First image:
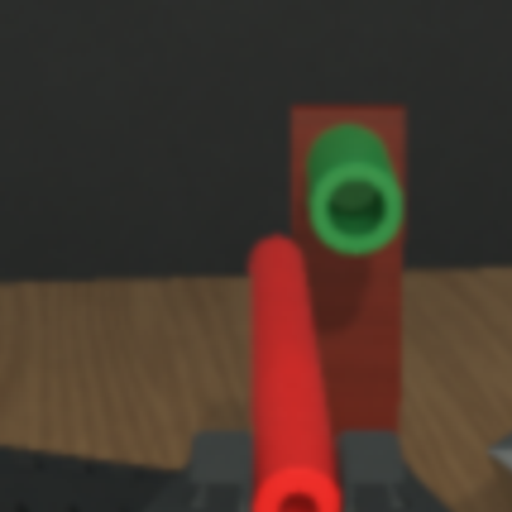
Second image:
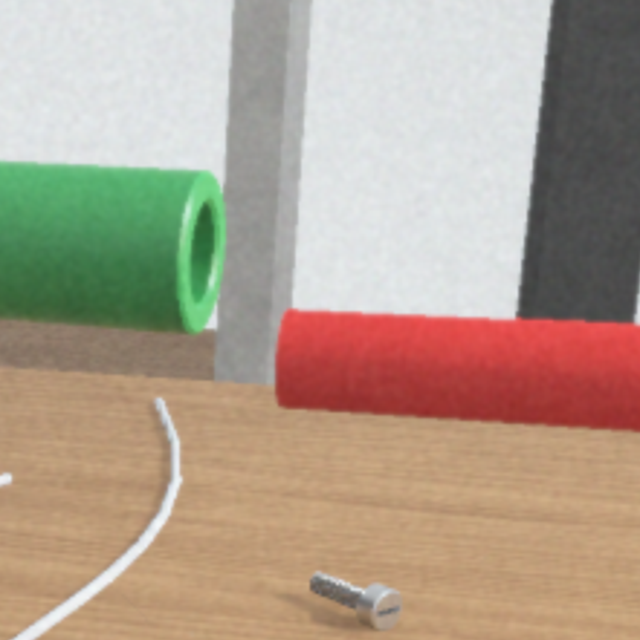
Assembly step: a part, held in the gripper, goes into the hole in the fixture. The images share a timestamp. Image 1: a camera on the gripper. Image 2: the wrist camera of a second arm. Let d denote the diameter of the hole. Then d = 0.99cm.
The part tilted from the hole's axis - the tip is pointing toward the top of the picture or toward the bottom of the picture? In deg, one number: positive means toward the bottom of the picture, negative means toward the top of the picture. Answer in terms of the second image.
2
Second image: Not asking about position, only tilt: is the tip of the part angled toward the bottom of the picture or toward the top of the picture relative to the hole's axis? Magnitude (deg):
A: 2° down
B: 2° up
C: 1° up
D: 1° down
A
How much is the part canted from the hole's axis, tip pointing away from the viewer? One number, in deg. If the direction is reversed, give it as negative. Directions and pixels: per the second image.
-1
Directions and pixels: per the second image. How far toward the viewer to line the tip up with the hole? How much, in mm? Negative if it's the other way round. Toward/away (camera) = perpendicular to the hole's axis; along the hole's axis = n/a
-12.3
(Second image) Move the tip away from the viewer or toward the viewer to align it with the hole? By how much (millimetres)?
Away, 12.3 mm
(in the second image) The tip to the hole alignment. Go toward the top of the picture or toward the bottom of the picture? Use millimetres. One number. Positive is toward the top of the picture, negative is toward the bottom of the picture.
9.1
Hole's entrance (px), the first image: (356, 209)
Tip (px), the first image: (276, 263)
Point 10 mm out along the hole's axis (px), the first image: (359, 221)
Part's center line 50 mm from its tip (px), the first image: (283, 340)
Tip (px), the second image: (285, 358)
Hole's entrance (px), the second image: (205, 253)
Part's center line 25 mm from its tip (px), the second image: (582, 375)
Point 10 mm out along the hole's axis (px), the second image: (306, 260)
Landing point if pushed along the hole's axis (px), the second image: (161, 347)
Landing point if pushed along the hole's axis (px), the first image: (276, 247)
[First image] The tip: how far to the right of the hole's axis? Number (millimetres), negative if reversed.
-13.7
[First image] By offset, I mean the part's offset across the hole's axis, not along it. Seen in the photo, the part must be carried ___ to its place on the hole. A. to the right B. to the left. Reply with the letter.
A
